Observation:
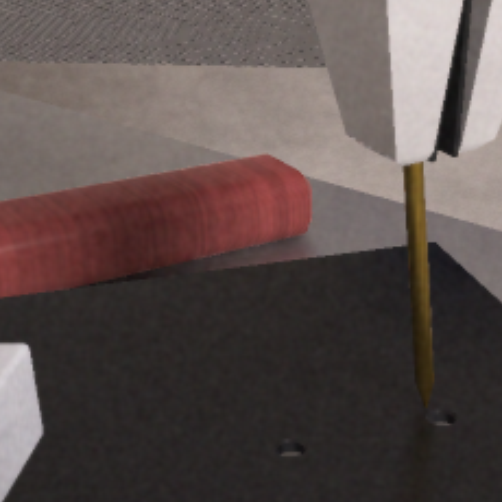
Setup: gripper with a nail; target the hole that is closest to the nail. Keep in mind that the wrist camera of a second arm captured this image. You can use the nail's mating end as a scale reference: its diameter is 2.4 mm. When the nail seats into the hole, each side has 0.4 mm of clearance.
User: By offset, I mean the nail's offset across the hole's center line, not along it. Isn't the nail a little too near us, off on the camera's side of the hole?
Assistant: No
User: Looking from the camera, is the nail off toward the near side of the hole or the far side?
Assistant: Far side
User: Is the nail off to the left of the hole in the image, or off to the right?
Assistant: It's off to the left.
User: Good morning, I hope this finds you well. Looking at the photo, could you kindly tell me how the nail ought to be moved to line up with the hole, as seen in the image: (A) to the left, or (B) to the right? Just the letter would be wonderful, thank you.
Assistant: B
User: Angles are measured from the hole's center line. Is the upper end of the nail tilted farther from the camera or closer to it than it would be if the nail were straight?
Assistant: farther
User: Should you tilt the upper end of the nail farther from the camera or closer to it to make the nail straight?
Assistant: closer
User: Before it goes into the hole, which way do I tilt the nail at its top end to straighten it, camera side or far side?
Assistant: Camera side
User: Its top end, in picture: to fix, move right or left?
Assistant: right
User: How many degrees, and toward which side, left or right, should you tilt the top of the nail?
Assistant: 5 degrees, right
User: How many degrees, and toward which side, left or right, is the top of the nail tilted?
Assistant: 5 degrees, left
